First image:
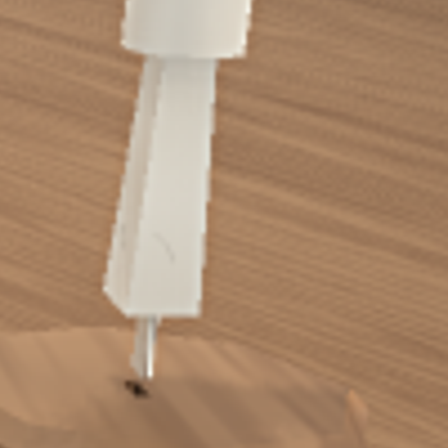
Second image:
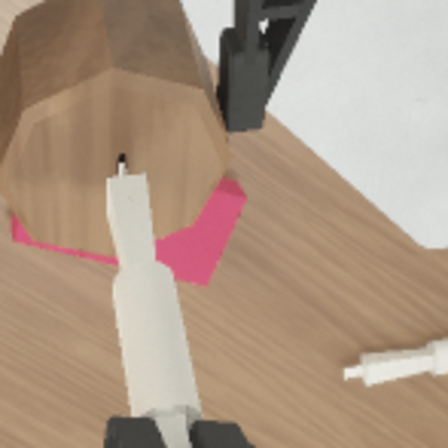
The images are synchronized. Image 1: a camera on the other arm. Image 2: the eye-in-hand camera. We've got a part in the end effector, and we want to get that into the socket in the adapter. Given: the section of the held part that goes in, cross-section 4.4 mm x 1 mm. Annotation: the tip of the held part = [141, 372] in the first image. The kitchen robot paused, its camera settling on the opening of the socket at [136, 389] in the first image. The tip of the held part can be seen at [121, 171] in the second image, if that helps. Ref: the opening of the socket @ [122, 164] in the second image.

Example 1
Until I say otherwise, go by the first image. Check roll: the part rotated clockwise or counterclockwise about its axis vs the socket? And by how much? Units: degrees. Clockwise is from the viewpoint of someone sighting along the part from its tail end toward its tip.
Hard to tell from this view: somewhere between 10° clockwise and 26° counterclockwise. A closer look or another angle would help.
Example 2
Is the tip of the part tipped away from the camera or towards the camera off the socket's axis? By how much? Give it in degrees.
0°
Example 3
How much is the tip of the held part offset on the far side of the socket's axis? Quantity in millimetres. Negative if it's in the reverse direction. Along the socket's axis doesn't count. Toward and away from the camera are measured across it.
0.1
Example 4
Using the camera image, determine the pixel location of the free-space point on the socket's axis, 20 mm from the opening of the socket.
[163, 183]
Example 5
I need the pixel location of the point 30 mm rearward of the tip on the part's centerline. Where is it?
[181, 52]
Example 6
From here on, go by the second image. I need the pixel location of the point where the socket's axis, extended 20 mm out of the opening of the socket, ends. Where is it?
[135, 238]
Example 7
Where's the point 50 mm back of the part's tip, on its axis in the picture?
[159, 377]
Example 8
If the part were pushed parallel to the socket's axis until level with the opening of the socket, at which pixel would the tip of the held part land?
[120, 165]
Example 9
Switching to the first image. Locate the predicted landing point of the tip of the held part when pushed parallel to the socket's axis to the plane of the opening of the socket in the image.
[139, 389]
